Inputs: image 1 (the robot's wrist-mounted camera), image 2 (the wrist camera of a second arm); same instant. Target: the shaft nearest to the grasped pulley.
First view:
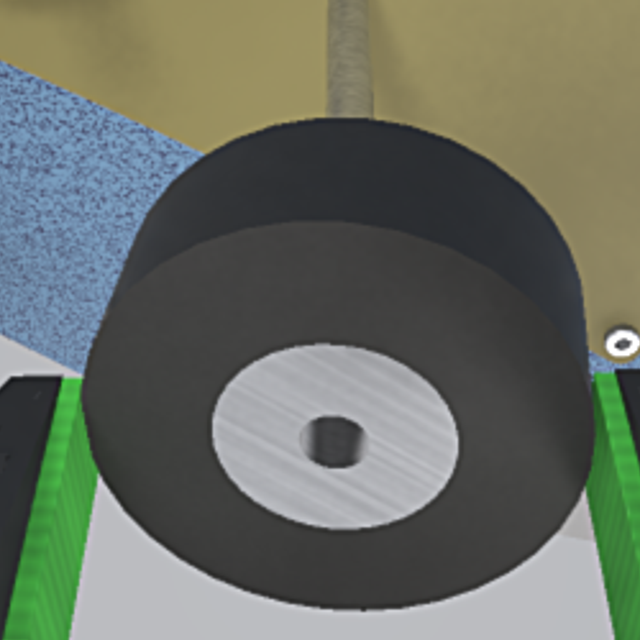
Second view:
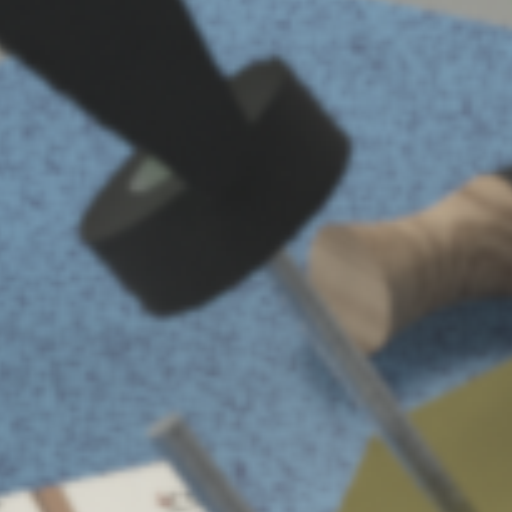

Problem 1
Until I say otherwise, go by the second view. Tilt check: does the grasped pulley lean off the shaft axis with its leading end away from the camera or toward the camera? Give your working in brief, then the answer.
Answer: If it were straight, the grasped pulley would be seen about 79° from end-on
It's seen about 73° from end-on
Its rear end leans 79 - 73 = 6° toward the camera, so its leading end points away from the camera
Final answer: Away

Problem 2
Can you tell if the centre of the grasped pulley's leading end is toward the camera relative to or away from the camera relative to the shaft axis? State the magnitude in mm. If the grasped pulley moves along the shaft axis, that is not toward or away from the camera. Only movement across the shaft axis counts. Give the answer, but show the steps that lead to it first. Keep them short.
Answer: The second view: leading end at [250, 226], shaft at [272, 258]
The first view: leading end at [352, 318], shaft at [352, 274]
Let g be the gap along the axis, d the offset away from the second view's camera, and s the offset to the right in the second view
s ≈ 0.0 mm
In the second view it looks 5.9 mm out along the axis: 0.98 g + 0.21 d = 5.9
In the first view it looks 0.0 mm across the axis (right is positive): 1.0 d - 0.08 s = 0.0
Solving: g = 6.0 mm, d = 0.0 mm
Final answer: 0.0 mm

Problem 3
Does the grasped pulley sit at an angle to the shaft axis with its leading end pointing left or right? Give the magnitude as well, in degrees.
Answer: 5° right
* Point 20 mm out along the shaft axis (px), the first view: [353, 434]
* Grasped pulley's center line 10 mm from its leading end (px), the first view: [342, 389]
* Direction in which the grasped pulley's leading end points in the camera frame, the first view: [0.11, -0.72, 0.68]
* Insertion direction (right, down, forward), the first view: [0.01, -0.79, 0.61]
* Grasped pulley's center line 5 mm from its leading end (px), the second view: [229, 202]
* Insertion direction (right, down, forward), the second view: [0.58, 0.81, 0.08]
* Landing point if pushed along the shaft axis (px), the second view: [272, 257]
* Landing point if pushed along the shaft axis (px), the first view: [352, 274]
